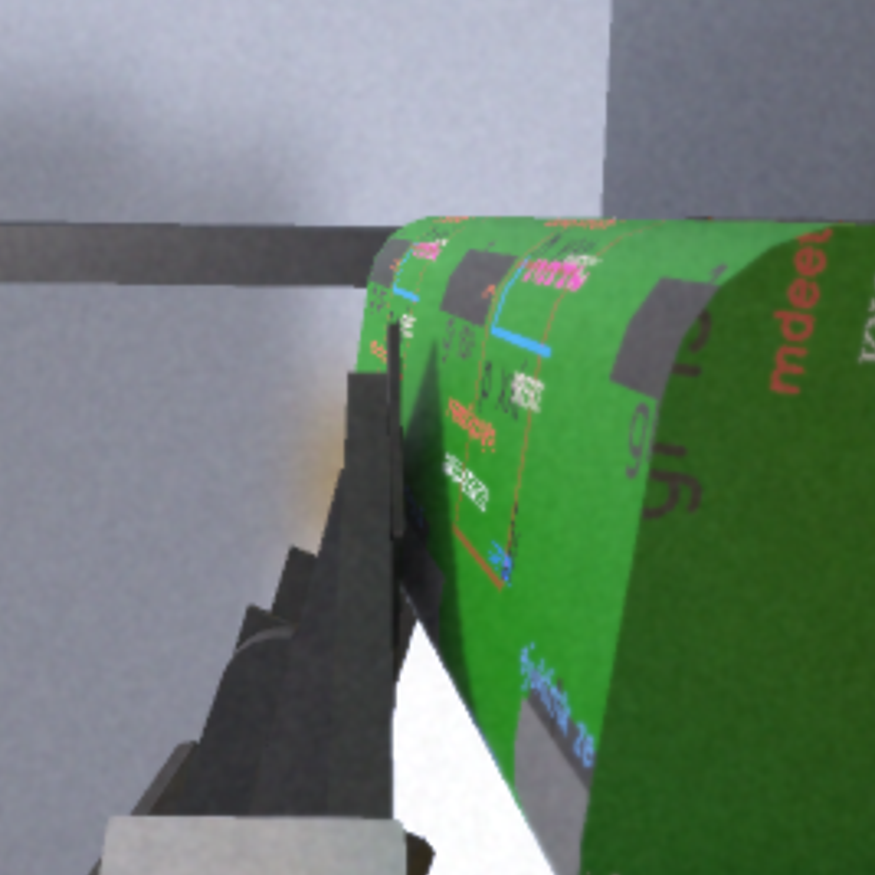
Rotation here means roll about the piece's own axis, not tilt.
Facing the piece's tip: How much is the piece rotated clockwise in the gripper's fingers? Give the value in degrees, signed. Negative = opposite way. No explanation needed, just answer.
-8
